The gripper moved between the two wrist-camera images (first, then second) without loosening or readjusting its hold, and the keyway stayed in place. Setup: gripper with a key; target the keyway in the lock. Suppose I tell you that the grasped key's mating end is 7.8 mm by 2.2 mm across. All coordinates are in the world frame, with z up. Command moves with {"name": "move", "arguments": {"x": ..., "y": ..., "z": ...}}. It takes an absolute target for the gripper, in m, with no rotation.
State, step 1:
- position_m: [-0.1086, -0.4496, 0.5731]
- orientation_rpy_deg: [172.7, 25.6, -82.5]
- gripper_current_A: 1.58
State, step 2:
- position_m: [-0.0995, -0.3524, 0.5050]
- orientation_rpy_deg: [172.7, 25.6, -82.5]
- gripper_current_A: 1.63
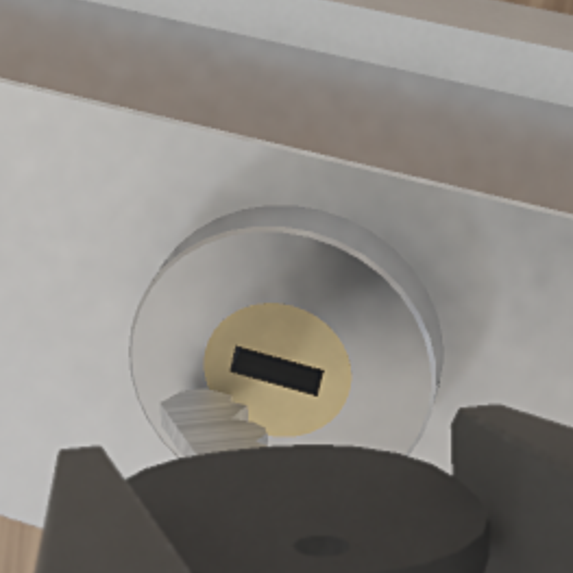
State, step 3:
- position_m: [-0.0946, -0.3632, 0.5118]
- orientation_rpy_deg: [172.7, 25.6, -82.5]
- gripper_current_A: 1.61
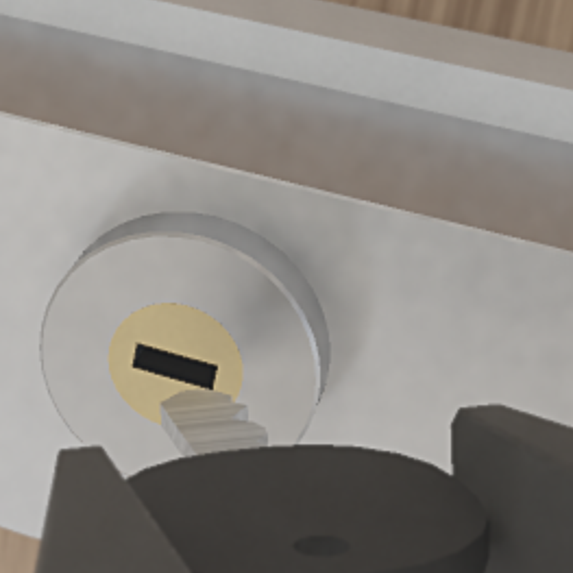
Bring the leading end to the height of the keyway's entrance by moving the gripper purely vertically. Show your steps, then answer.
Now at [-0.0946, -0.3632, 0.5118]
Move by [0.0000, 0.0000, -0.0076]
x: -0.0946 + 0.0000 = -0.0946
y: -0.3632 + 0.0000 = -0.3632
z: 0.5118 - 0.0076 = 0.5042
Answer: {"name": "move", "arguments": {"x": -0.0946, "y": -0.3632, "z": 0.5042}}
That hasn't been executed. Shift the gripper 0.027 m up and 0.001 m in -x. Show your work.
Now at [-0.0946, -0.3632, 0.5118]
Move by [-0.0010, 0.0000, 0.0270]
x: -0.0946 - 0.0010 = -0.0956
y: -0.3632 + 0.0000 = -0.3632
z: 0.5118 + 0.0270 = 0.5388
Answer: {"name": "move", "arguments": {"x": -0.0956, "y": -0.3632, "z": 0.5388}}
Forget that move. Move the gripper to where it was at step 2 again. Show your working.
Now at [-0.0946, -0.3632, 0.5118]
Move by [-0.0049, 0.0108, -0.0068]
x: -0.0946 - 0.0049 = -0.0995
y: -0.3632 + 0.0108 = -0.3524
z: 0.5118 - 0.0068 = 0.5050
Answer: {"name": "move", "arguments": {"x": -0.0995, "y": -0.3524, "z": 0.5050}}
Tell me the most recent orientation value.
[172.7, 25.6, -82.5]
